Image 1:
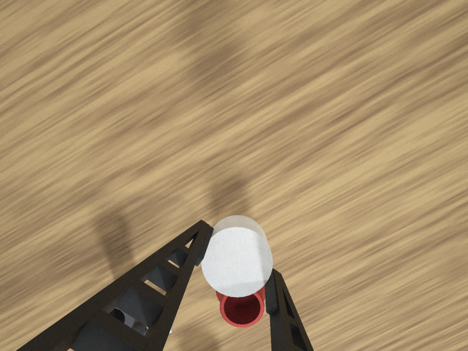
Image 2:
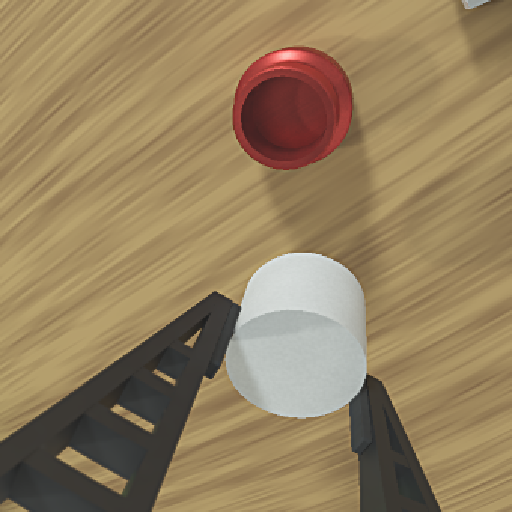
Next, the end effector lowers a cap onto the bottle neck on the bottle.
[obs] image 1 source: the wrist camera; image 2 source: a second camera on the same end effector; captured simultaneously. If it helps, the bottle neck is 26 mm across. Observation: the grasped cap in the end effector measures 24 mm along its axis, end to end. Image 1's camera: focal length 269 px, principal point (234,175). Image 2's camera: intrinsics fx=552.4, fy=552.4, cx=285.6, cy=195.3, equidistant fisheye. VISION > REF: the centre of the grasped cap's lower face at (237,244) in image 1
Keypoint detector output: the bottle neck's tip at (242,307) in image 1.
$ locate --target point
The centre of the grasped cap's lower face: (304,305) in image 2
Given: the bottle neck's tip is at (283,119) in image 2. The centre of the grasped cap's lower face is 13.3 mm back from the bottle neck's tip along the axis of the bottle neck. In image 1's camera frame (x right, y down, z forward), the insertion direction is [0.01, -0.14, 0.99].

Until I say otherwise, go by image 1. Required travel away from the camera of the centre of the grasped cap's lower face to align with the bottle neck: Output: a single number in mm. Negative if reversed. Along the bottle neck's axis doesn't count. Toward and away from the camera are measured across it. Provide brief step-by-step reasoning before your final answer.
Image 1: leading end at (237,244), bottle neck at (242,307)
Image 2: leading end at (304,305), bottle neck at (283,119)
Let g be the gap along the axis, d the offset away from image 1's camera, and s the offset to the right in image 1
s ≈ -1.6 mm
In image 1 it looks -28.9 mm out along the axis: 0.56 g + 0.83 d + 0.01 s = -28.9
In image 2 it looks 32.2 mm out along the axis: 0.21 g - 0.69 d + 0.69 s = 32.2
Solving: g = 13.8 mm, d = -44.1 mm
Final answer: 44.1
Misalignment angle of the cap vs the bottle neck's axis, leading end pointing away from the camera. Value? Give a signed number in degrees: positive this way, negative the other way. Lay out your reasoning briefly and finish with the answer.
If it were straight, the cap would be seen about 22° from end-on
It's seen about 18° from end-on
Its rear end leans 22 - 18 = 4° closer to the camera, so its leading end points farther from the camera
Final answer: 4
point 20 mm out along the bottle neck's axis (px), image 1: (243,332)
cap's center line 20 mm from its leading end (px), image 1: (237,258)
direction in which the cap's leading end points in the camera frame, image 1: [0.02, -0.06, 1.00]
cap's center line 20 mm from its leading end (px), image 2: (297,355)
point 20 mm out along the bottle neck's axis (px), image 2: (270,135)
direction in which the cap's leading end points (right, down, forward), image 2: [0.11, -0.38, 0.92]
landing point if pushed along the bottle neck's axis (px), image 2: (309,281)
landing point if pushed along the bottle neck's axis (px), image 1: (237,234)
